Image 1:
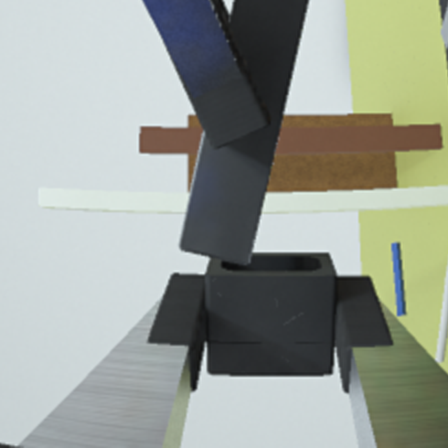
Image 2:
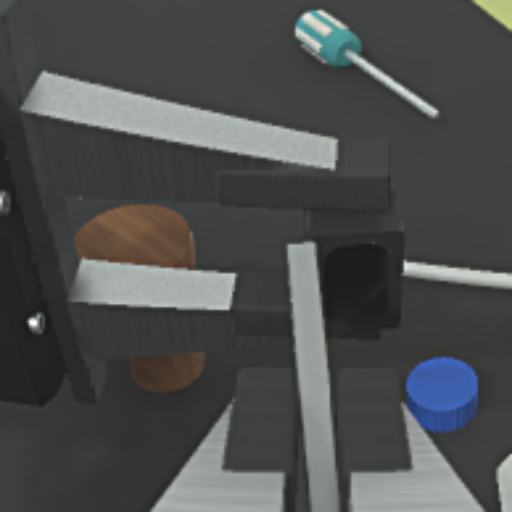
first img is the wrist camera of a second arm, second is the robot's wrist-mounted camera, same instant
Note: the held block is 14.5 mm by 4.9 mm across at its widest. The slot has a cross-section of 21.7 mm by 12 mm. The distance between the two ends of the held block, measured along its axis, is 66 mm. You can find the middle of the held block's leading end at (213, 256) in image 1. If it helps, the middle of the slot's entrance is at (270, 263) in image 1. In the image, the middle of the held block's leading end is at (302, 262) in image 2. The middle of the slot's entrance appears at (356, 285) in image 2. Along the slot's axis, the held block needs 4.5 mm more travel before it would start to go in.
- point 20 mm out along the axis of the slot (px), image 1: (271, 174)
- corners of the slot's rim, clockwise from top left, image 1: (222, 254), (318, 255), (323, 271), (218, 271)
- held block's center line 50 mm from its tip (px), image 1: (268, 13)
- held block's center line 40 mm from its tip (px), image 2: (322, 471)
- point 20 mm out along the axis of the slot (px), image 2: (368, 365)
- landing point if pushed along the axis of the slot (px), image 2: (301, 245)
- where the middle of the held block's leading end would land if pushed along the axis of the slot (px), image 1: (213, 277)

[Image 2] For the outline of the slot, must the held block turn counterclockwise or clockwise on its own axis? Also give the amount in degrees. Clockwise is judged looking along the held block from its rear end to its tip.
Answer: clockwise, 1.9 deg

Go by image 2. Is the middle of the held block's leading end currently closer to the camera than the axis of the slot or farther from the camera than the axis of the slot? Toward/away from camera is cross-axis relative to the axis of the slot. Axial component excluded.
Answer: closer

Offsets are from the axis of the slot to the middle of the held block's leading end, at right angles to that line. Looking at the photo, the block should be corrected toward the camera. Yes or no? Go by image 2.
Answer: No

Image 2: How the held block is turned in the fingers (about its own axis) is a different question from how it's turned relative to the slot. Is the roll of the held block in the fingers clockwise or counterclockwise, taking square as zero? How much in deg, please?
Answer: counterclockwise, 2.3 deg

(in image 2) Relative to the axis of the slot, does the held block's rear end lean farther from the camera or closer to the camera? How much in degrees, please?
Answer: farther, 12.1 deg

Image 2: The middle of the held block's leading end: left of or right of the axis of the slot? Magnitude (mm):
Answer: left, 9.4 mm

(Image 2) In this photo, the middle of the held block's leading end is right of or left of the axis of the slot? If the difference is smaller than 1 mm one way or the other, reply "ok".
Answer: left

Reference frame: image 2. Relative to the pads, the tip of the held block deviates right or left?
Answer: left

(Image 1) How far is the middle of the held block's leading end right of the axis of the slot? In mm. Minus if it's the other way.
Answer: -11.9

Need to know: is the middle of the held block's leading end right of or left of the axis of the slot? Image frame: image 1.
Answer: left

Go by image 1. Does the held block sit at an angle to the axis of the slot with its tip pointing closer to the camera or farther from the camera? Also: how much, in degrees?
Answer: closer, 0.3 deg

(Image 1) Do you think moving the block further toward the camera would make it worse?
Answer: Yes

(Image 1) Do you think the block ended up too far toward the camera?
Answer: Yes
